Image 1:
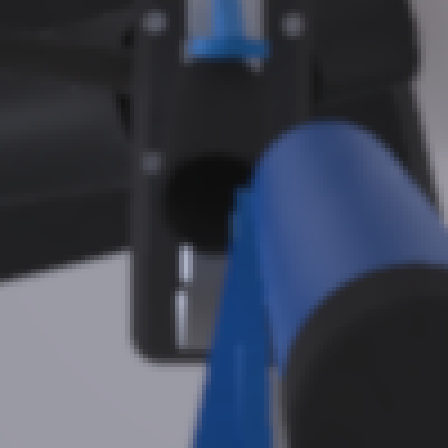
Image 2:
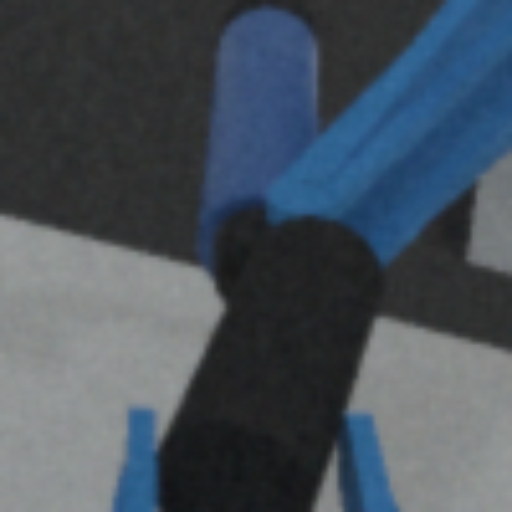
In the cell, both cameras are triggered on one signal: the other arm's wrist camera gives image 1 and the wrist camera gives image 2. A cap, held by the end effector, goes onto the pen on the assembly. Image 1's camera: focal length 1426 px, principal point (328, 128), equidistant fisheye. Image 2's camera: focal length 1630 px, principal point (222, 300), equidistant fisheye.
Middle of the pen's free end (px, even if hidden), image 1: (317, 173)
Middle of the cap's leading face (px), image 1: (216, 203)
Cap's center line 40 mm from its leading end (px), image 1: (219, 106)
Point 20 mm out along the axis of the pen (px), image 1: (306, 148)
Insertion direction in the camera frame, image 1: [0.08, 0.14, -0.99]
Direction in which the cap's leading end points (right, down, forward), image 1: [0.06, 0.34, -0.94]
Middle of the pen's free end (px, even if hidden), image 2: (257, 304)
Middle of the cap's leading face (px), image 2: (316, 276)
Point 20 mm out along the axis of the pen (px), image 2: (253, 392)
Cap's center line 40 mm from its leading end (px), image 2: (236, 477)
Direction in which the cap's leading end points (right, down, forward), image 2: [0.24, -0.50, 0.83]
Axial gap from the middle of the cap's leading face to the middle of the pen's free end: 13.0 mm
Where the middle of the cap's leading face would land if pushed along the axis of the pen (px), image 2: (315, 223)
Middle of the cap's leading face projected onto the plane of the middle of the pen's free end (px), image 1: (217, 223)
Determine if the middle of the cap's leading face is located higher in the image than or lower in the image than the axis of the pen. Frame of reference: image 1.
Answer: Lower
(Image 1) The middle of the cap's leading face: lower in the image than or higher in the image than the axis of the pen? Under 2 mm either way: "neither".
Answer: Lower
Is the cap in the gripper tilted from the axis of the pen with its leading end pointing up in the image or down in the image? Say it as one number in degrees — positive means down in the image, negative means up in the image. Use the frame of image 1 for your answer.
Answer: 12
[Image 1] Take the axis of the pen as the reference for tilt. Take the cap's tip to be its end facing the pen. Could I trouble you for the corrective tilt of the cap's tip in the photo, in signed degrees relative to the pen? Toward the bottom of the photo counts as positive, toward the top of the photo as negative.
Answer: -12°
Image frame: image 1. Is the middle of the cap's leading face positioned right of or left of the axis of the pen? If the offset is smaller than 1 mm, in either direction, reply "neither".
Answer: Left
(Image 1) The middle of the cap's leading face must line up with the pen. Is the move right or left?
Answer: Right
